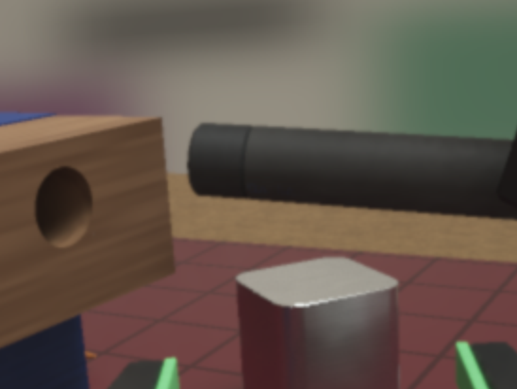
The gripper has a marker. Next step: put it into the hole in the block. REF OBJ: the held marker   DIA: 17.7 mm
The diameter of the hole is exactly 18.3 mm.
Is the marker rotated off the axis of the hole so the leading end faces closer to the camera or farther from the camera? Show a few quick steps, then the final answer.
If it were straight, the marker would be seen about 53° from end-on
It's seen about 73° from end-on
Its back end leans 73 - 53 = 20° farther from the camera, so its leading end points closer to the camera
Answer: Closer

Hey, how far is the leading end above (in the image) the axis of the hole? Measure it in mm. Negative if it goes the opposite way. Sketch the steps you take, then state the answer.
Leading end at (197, 159), hole at (64, 206)
Gap along the axis ≈ 12.9 mm
Pushed straight in, it lands at (156, 157)
Its miss has a component of 55.4 px up in the image
Scale that way ≈ 4.21 px/mm
Offset = 55.4 / 4.21 = 13.2 mm
Answer: 13.2

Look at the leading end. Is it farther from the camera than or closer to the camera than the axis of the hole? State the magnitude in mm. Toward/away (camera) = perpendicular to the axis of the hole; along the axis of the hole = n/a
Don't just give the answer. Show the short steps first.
Leading end at (197, 159), hole at (64, 206)
Gap along the axis ≈ 12.9 mm
Pushed straight in, it lands at (156, 157)
Its miss has a component of 88.7 px farther from the camera
Scale that way ≈ 2.84 px/mm
Offset = 88.7 / 2.84 = 31.2 mm
Answer: Farther, 31.2 mm
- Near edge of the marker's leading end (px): (187, 157)
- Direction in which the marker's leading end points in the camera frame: [-0.96, -0.10, 0.28]
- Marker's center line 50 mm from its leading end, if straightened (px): (384, 167)
